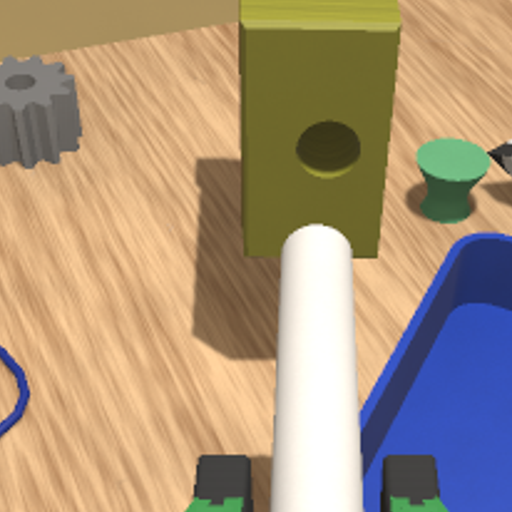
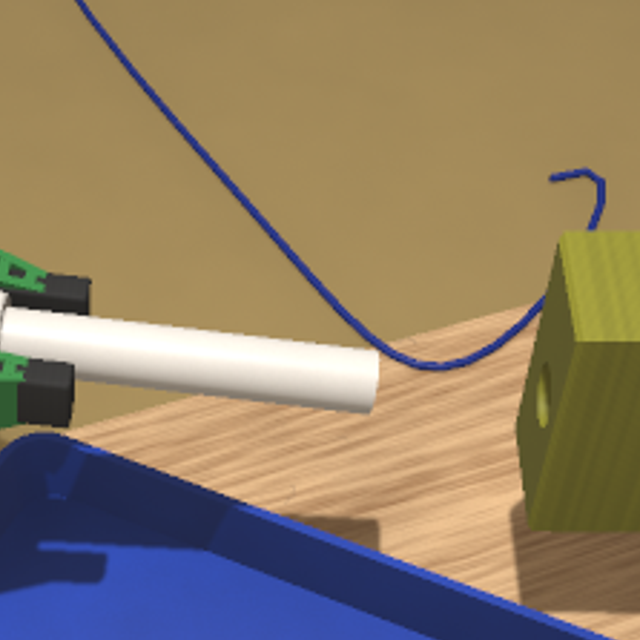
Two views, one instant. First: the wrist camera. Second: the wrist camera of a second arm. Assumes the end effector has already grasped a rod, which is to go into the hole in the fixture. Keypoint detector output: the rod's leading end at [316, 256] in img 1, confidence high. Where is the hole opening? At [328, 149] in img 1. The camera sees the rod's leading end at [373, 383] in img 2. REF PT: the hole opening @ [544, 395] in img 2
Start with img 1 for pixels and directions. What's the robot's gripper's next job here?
Tilt the rod's rear end 7.0° away from the viewer, pivoting on its tip. Move the rod 3.8 mm to the right. Then slide it straight in.
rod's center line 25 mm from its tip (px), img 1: [316, 332]
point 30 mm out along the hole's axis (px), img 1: [335, 237]
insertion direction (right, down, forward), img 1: [-0.04, -0.76, 0.65]
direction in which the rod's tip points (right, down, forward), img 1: [0.00, -0.68, 0.74]
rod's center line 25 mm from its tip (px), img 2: [256, 369]
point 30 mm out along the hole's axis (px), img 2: [399, 394]
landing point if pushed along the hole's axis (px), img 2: [541, 383]
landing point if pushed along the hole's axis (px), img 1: [310, 151]
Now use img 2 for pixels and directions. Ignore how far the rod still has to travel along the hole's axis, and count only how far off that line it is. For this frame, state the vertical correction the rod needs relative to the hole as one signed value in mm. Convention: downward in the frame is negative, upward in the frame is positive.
-2.4 mm
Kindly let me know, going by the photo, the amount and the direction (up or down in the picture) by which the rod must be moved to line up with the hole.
Down, 2.4 mm
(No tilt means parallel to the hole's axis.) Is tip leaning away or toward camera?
away
